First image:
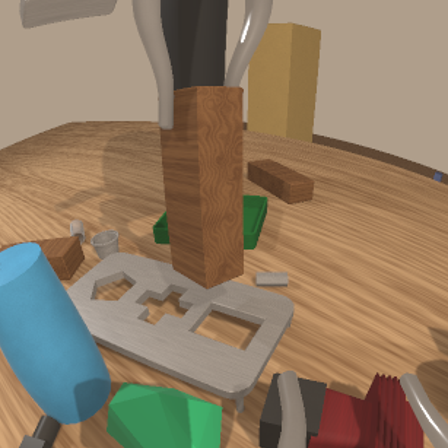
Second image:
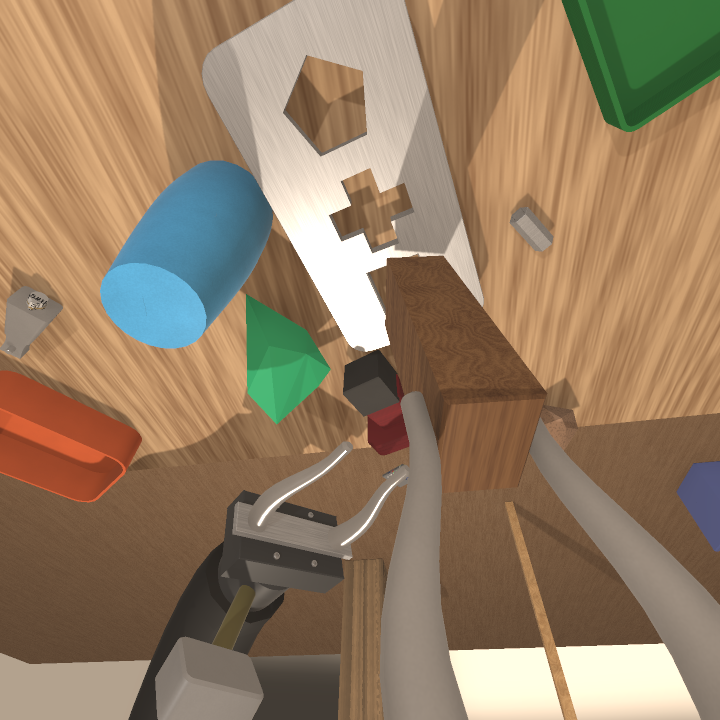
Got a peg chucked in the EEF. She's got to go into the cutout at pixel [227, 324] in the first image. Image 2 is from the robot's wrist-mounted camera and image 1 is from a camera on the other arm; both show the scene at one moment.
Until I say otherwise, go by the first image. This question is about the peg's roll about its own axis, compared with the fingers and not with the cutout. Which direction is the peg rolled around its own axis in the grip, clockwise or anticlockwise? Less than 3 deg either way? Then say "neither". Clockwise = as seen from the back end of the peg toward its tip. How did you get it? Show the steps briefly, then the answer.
Across its tip, its midline runs from (190, 279) to (223, 266)
Square in the fingers, that would run from (188, 278) to (225, 267)
So it's rolled about 8° anticlockwise
Final answer: anticlockwise

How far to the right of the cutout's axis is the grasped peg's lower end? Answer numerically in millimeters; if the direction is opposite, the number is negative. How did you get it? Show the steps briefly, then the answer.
Tip at (207, 272), cutout at (227, 324)
Gap along the axis ≈ 32.1 mm
Pushed straight in, it lands at (210, 308)
Its miss has a component of 14.7 px to the left
Scale that way ≈ 1.43 px/mm
Offset = 14.7 / 1.43 = 10.3 mm
Final answer: -10.3

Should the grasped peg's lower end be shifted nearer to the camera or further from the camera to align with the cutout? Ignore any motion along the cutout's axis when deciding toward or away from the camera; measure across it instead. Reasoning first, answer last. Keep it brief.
The first image: tip at (207, 272), cutout at (227, 324)
The second image: tip at (412, 291), cutout at (403, 292)
Let g be the gap along the axis, d the offset away from the first image's camera, and s the offset to the right in the first image
s ≈ -10.3 mm
In the first image it looks 34.7 mm out along the axis: 0.72 g + 0.69 d + 0.02 s = 34.7
In the second image it looks 0.2 mm out along the axis: 0.52 g - 0.61 d + 0.6 s = 0.2
Solving: g = 32.2 mm, d = 17.0 mm
Final answer: nearer

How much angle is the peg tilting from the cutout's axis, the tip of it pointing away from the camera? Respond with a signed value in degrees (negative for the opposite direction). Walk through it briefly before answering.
If it were straight, the peg would be seen about 55° from end-on
It's seen about 64° from end-on
Its back end leans 64 - 55 = 9° further from the camera, so its tip points nearer to the camera
Final answer: -9

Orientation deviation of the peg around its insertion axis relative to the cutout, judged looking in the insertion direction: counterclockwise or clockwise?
clockwise

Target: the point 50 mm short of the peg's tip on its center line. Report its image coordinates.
(202, 198)

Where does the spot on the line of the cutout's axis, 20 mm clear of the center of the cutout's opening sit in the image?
(225, 301)

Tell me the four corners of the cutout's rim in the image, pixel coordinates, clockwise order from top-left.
(211, 301), (264, 318), (244, 349), (188, 330)

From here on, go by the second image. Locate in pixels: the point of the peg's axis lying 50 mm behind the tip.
(434, 338)

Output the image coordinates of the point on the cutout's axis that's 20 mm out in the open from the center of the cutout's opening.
(406, 310)

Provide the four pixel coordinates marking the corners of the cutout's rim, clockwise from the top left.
(367, 273), (417, 254), (437, 310), (391, 325)

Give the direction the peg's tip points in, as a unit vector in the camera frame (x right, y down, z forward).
[-0.08, -0.55, 0.83]

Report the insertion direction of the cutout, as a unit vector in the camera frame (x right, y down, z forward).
[0.02, -0.65, 0.76]

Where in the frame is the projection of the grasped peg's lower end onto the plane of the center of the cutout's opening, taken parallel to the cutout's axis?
(408, 263)
